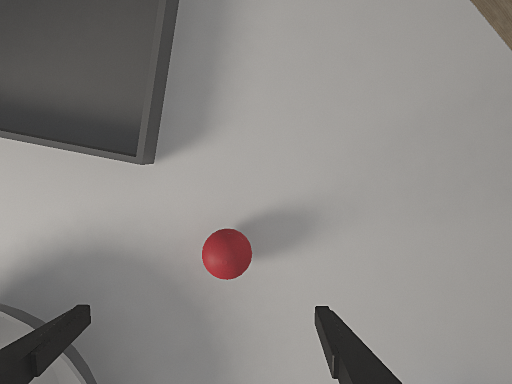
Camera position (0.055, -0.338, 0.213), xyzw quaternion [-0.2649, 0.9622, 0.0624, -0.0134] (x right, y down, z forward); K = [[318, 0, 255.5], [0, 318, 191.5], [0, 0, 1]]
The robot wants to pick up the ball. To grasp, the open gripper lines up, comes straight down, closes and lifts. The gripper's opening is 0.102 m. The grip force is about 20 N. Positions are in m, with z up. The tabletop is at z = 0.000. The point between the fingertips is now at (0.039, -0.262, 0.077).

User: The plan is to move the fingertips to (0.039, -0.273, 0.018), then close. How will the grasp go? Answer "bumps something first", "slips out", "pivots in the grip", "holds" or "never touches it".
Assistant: holds

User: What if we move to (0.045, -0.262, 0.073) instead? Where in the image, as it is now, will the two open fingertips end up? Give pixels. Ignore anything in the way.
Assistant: (83, 304) and (302, 305)

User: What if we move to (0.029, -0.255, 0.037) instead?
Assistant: (136, 296) and (311, 297)
